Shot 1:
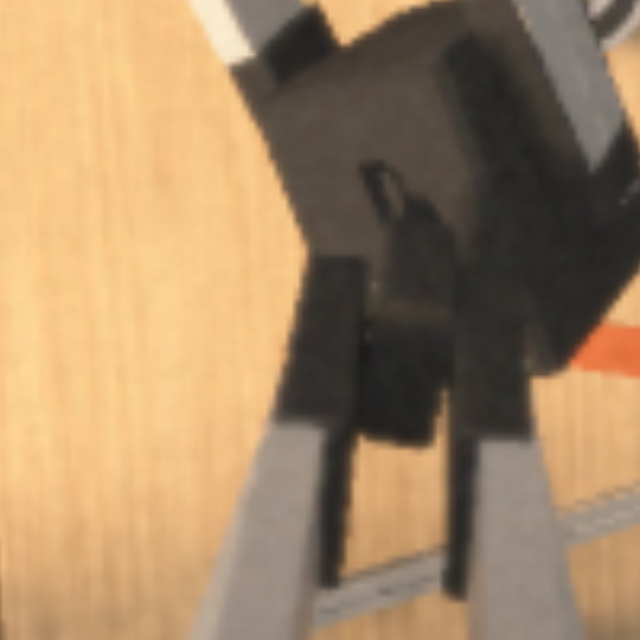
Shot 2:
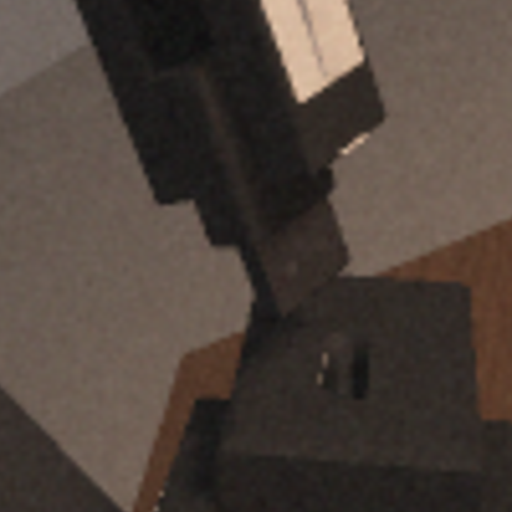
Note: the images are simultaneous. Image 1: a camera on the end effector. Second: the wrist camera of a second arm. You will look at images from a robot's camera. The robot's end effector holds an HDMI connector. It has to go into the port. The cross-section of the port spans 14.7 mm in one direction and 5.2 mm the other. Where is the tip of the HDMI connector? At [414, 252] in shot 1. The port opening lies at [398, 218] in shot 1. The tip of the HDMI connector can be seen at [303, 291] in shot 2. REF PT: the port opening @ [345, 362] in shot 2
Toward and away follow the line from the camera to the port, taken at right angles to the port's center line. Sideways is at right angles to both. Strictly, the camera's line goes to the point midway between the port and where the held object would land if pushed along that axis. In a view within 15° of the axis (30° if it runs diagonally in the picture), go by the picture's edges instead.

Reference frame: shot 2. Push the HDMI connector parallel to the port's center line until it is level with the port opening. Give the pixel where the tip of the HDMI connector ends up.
[300, 349]

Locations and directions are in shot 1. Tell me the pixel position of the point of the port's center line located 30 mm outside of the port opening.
[269, 331]

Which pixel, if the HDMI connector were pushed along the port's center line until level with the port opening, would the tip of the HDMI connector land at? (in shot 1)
[442, 226]

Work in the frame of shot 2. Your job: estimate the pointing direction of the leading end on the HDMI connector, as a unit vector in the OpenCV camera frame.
[0.35, 0.88, 0.32]

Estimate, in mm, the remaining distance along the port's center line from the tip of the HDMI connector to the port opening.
7.6 mm

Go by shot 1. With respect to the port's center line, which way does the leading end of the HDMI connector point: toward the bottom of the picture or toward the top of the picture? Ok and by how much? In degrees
up, 16.1°

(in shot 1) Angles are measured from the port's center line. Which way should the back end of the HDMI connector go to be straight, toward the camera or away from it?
Away from the camera, by 17.6°.

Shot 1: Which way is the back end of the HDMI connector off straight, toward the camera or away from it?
Toward the camera, by 17.6°.

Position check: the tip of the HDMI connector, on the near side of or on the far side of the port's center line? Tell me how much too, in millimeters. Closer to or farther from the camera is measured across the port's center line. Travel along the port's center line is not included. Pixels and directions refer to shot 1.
near side, 3.9 mm

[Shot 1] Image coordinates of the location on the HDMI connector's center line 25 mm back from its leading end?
[407, 359]

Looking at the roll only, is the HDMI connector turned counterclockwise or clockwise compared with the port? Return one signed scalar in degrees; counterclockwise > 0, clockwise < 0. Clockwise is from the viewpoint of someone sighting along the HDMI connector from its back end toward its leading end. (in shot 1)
-30.5

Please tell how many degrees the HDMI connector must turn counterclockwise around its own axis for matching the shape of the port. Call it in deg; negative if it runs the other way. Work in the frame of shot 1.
30.5

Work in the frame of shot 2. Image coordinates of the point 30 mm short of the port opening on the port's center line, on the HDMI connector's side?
[363, 110]

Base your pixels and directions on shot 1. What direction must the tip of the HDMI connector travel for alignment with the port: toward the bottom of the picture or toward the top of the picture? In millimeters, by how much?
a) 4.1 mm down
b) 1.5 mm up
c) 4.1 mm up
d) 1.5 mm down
c

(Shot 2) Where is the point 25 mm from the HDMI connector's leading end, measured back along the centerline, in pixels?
[224, 81]

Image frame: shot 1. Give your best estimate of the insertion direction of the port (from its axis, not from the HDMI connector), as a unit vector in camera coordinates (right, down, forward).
[0.49, -0.36, 0.79]

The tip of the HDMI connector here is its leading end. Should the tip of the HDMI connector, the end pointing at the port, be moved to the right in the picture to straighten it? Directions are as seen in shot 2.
No
